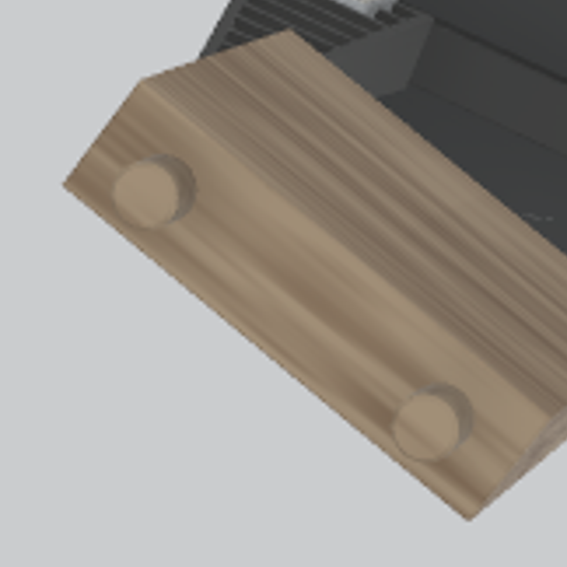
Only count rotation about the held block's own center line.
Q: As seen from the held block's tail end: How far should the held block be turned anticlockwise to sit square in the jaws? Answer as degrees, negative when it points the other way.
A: -14.5
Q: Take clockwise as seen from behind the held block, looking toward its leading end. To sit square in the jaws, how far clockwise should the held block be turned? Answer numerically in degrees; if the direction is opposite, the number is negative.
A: 14.5
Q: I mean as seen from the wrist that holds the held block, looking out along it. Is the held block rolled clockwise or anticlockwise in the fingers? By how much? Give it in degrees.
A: 14.5 deg anticlockwise
